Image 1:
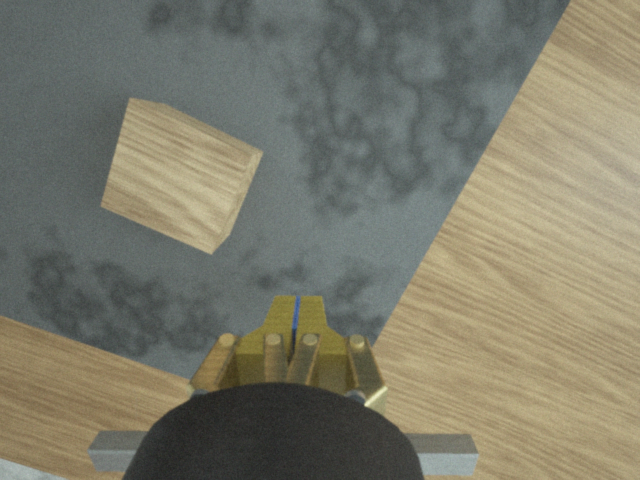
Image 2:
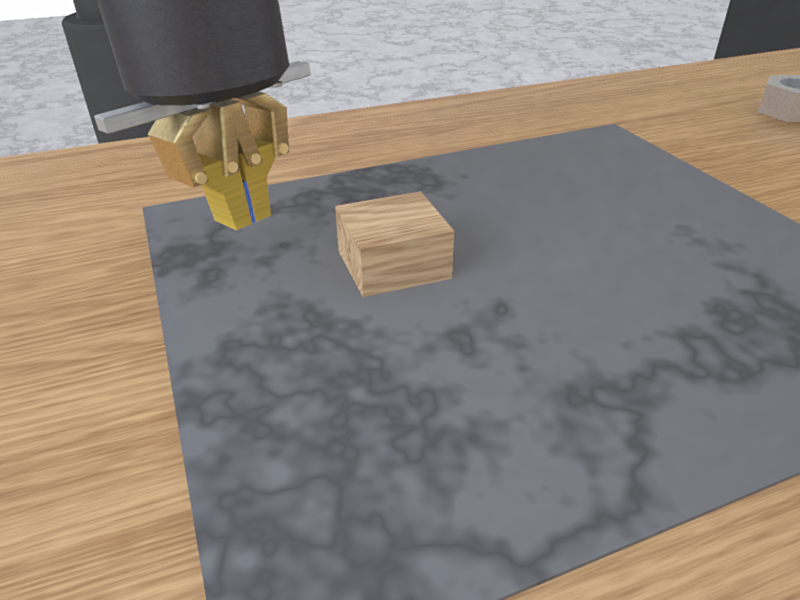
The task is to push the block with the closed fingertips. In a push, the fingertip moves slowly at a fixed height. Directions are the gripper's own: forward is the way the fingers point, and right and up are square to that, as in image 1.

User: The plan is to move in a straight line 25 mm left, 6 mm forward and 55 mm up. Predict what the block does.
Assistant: It slides, and turns counterclockwise by about 25° (seen from above).

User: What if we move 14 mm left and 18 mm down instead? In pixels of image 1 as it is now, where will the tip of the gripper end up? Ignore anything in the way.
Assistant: [269, 347]
